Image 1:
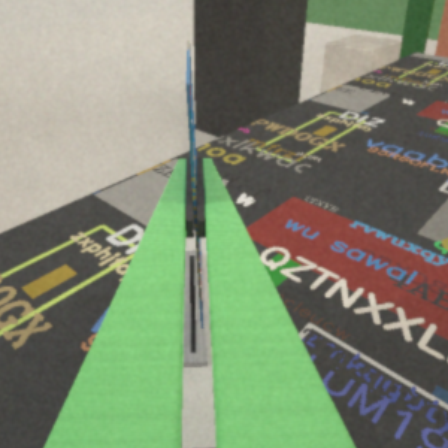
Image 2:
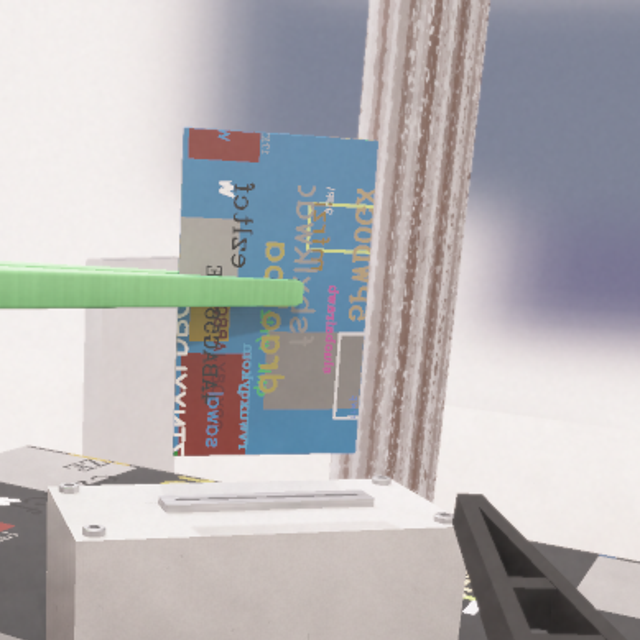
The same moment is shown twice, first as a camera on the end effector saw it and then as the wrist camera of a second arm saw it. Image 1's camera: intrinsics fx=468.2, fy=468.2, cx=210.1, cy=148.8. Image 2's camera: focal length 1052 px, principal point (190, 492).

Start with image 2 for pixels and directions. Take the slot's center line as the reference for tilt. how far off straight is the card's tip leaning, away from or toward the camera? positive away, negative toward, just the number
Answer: -2°
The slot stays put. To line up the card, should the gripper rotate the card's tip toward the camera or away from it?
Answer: Rotate the tip 2° away from the camera.
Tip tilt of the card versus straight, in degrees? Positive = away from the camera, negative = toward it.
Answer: -2°
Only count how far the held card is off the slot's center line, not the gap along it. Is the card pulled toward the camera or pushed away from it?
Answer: pulled
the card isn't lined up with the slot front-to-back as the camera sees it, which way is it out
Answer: forward, toward the camera
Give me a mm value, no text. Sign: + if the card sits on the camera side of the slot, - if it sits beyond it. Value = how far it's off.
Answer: 4
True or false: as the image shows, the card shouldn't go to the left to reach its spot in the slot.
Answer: True
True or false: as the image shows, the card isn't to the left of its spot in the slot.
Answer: False
